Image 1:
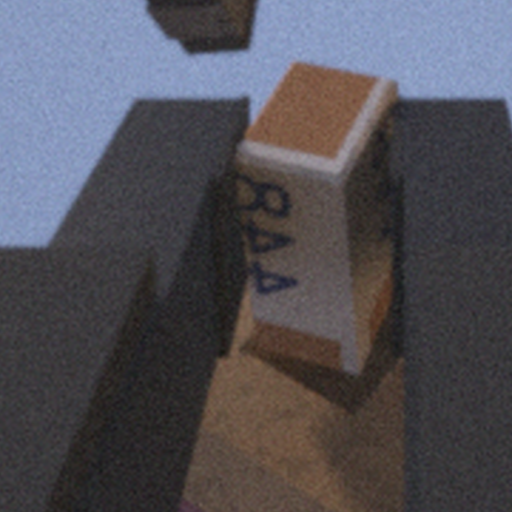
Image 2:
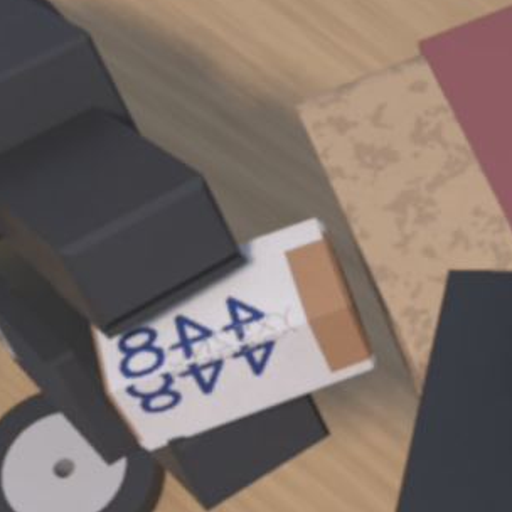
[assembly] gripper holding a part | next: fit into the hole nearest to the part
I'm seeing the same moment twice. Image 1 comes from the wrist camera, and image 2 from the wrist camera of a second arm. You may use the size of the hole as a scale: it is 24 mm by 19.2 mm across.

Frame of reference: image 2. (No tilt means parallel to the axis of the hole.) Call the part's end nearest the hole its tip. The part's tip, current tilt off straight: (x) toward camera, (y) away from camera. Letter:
x
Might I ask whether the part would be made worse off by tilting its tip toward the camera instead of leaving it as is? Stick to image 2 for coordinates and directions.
Yes
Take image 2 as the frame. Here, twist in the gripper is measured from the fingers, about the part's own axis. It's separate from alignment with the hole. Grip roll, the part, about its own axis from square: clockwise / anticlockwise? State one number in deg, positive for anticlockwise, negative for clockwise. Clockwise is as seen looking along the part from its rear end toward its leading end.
-19
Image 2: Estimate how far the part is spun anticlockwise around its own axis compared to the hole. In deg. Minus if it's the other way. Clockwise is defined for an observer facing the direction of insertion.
15
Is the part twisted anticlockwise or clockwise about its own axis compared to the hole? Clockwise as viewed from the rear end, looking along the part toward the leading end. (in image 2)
anticlockwise
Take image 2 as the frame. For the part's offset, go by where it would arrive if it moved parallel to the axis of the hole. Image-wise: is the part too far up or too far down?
Too far up
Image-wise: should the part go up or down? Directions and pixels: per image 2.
Down
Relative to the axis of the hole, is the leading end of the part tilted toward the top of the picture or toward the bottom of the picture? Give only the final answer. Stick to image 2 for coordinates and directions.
down
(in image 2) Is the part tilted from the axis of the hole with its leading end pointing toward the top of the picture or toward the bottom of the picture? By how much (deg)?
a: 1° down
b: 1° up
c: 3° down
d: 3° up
c
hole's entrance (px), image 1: [348, 322]
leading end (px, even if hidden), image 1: [334, 308]
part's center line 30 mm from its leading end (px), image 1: [320, 155]
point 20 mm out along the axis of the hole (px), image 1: [345, 221]
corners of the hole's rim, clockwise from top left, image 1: [343, 245], [447, 298], [353, 412], [244, 348]
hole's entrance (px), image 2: [378, 293]
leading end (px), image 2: [349, 291]
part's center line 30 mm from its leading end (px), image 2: [160, 359]
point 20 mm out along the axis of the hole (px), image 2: [257, 344]
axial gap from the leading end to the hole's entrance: 4.0 mm
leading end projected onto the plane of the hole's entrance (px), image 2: [373, 281]
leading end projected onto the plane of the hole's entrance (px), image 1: [335, 328]
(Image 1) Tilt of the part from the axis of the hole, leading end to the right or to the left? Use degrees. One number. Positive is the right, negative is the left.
2
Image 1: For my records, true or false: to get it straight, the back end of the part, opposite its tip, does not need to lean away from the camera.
False
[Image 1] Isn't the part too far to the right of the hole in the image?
No
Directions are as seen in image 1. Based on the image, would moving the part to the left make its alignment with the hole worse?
Yes
